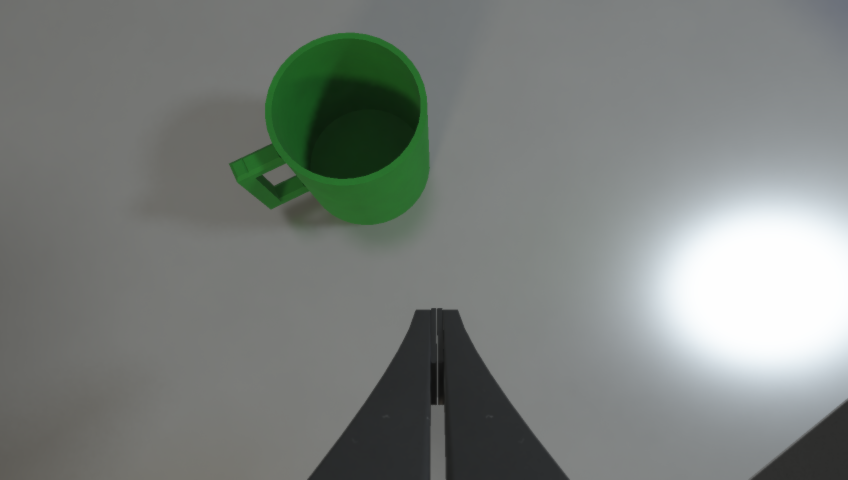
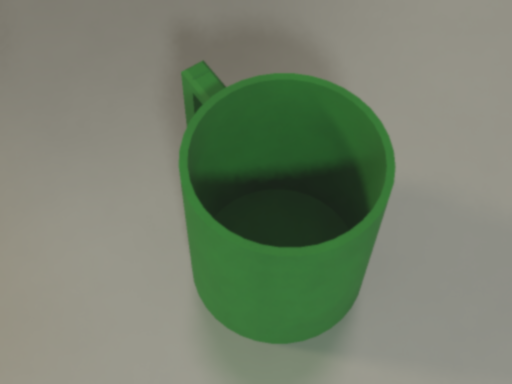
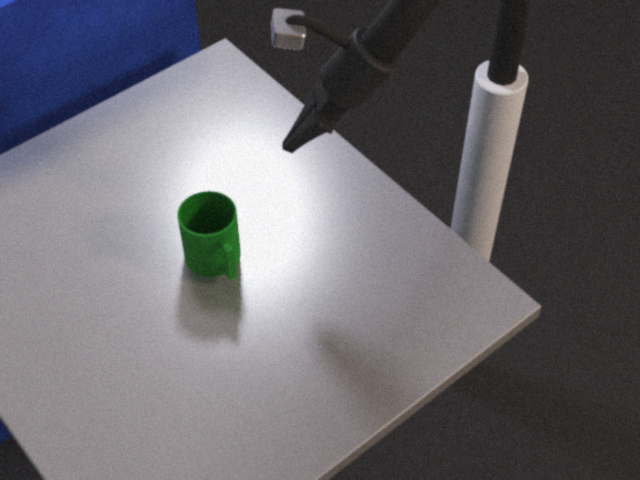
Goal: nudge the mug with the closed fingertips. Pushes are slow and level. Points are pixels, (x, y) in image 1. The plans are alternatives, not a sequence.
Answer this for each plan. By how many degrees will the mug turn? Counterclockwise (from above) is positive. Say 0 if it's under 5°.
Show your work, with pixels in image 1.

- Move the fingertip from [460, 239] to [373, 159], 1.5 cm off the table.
Center of mass: [351, 148]
Looking along the push, its line passes 0.8 cm right of the center of mass.
Pushing on the right turns it counterclockwise.
Answer: 13

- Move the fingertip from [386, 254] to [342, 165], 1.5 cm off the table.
Center of mass: [351, 148]
Looking along the push, its line passes 1.0 cm left of the center of mass.
Pushing on the left turns it clockwise.
Answer: -15

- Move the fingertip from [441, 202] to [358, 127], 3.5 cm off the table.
Center of mass: [351, 148]
Looking along the push, its line passes 1.4 cm right of the center of mass.
Pushing on the right turns it counterclockwise.
Answer: 28

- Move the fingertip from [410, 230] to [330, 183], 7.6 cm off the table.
Center of mass: [351, 148]
Looking along the push, its line passes 3.1 cm left of the center of mass.
Pushing on the left turns it clockwise.
Answer: -18

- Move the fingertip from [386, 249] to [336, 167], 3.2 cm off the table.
Center of mass: [351, 148]
Looking along the push, its line passes 1.4 cm left of the center of mass.
Pushing on the left turns it clockwise.
Answer: -17
